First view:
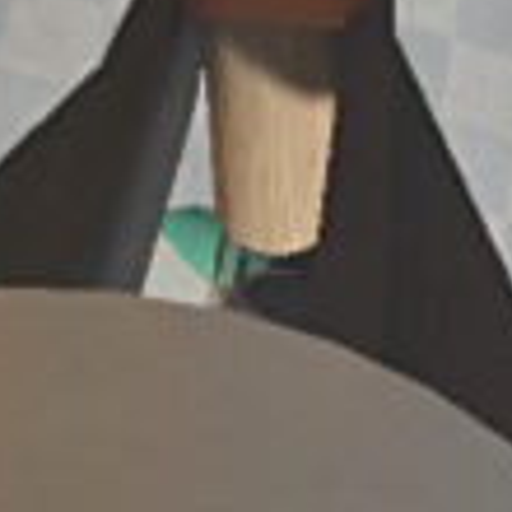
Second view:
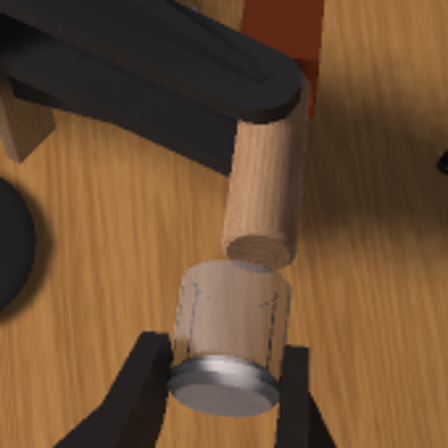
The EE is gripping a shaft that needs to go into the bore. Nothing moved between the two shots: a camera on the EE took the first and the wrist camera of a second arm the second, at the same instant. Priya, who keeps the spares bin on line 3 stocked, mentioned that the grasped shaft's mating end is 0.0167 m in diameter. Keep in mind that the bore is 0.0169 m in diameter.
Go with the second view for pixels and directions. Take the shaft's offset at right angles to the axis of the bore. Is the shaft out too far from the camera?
Yes
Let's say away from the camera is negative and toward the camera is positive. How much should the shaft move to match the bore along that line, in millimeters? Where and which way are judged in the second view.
+4.4 mm
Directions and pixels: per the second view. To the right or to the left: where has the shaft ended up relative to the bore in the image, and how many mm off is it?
To the right, 3.7 mm
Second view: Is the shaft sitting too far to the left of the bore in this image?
No
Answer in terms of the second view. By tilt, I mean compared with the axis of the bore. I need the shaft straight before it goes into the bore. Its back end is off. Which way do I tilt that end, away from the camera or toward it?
Toward the camera.
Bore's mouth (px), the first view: (299, 267)
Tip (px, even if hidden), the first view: (277, 202)
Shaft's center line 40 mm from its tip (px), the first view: (275, 14)
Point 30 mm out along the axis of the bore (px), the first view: (332, 148)
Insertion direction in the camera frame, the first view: [-0.16, 0.61, 0.77]
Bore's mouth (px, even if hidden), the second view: (237, 285)
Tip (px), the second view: (258, 254)
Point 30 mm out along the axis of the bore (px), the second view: (252, 165)
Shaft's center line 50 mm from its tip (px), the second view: (276, 89)
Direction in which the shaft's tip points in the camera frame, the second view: [-0.09, 0.87, -0.48]
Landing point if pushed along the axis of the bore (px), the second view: (253, 296)
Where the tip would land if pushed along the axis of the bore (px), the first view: (268, 240)
